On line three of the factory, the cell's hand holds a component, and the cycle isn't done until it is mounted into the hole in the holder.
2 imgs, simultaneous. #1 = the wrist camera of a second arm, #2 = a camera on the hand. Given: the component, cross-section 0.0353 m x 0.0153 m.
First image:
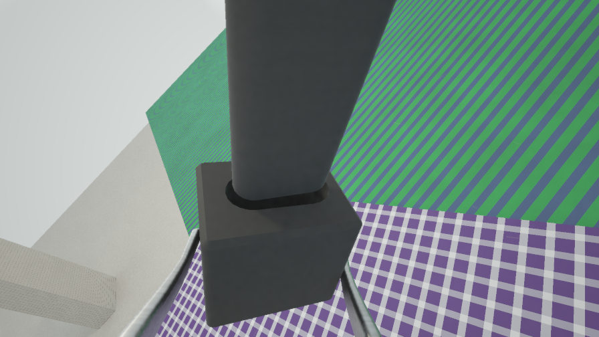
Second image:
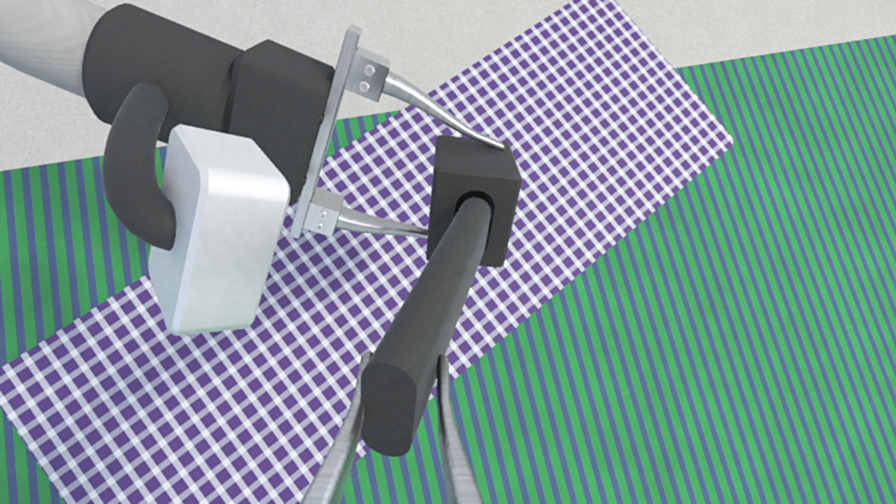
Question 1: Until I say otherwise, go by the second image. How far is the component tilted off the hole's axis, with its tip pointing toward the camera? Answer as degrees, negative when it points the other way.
-7
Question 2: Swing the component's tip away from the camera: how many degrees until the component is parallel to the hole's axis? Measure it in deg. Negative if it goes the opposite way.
-7
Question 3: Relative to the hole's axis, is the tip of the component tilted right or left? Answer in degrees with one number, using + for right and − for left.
13
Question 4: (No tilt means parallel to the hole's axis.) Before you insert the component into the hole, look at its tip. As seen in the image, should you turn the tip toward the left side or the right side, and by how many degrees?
The left side, 13 degrees
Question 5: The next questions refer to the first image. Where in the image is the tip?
(280,178)
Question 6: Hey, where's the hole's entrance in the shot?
(279,188)
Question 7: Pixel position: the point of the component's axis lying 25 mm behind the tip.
(289,130)
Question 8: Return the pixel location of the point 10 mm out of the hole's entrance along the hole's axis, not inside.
(282,167)
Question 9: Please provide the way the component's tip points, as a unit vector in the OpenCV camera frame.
[-0.16, 0.61, 0.78]
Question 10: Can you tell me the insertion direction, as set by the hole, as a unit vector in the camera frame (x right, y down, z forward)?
[-0.16, 0.79, 0.59]
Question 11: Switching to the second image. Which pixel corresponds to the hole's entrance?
(472,225)
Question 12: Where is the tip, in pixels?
(472,229)
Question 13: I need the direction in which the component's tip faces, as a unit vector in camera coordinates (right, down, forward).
[0.24, -0.45, 0.86]
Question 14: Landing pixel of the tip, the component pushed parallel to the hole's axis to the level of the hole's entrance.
(472,225)
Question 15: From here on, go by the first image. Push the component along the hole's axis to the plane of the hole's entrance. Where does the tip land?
(279,188)
